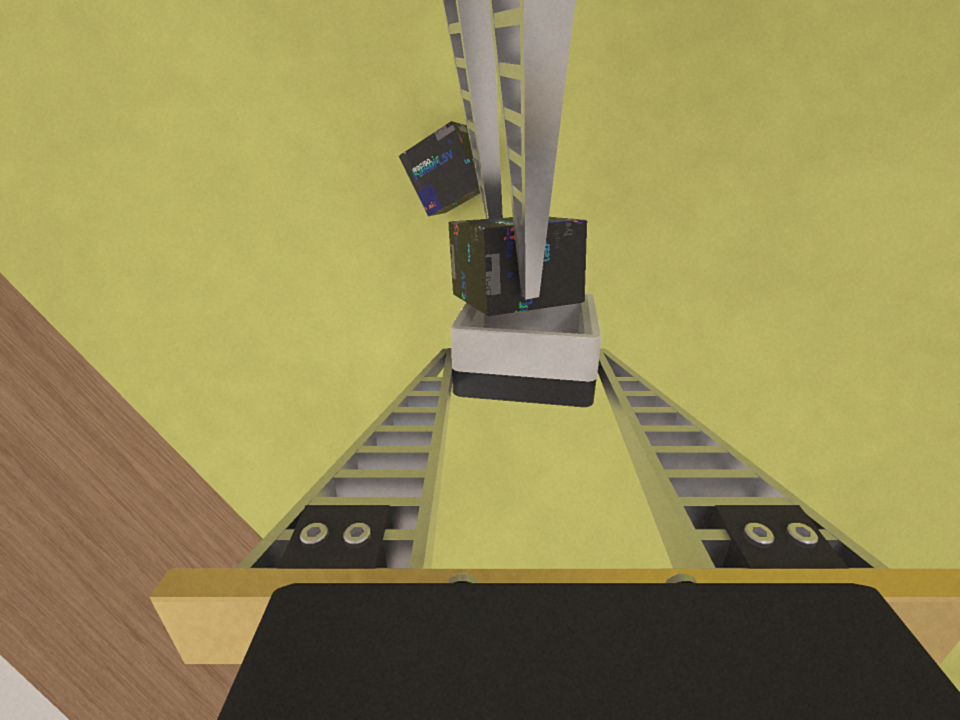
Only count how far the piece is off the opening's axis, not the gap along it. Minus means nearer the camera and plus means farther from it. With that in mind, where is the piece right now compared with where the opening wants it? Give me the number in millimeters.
-3.3 mm

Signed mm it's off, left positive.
5.0 mm

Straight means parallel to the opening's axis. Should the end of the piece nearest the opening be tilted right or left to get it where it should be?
left

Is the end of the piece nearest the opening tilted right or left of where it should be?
right

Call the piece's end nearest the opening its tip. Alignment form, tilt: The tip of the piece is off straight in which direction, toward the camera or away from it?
The tip is off straight by 4° toward the camera.

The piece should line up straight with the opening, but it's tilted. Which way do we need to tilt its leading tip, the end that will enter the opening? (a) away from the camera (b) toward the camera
a
